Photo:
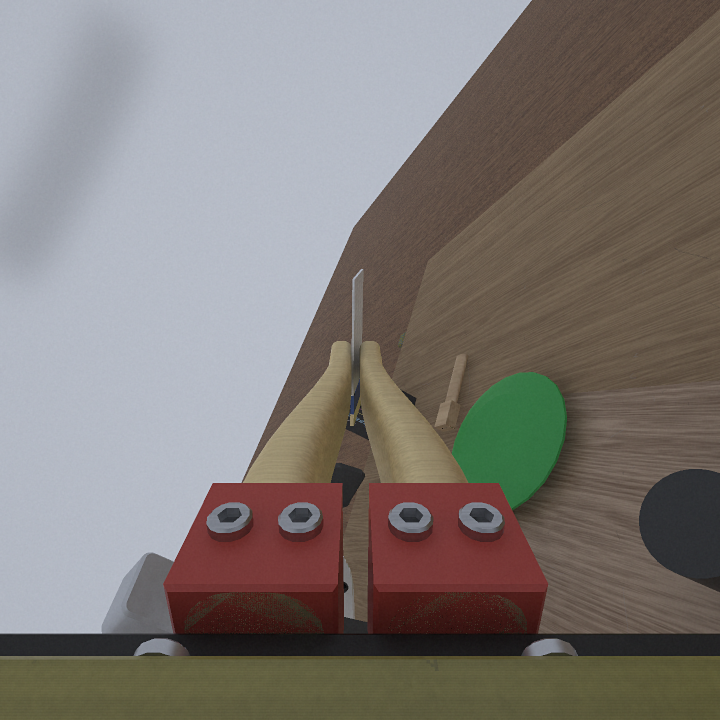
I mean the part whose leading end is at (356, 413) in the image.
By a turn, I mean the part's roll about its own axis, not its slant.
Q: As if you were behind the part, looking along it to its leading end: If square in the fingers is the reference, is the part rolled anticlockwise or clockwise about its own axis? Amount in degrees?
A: 9 deg clockwise
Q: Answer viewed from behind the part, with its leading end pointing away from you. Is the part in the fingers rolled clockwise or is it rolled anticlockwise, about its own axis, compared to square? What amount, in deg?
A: 9 deg clockwise
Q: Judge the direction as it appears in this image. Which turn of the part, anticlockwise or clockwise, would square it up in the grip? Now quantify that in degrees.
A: 9 deg anticlockwise
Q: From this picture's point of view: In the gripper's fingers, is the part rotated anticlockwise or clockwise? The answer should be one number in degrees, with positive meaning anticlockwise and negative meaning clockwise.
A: -9
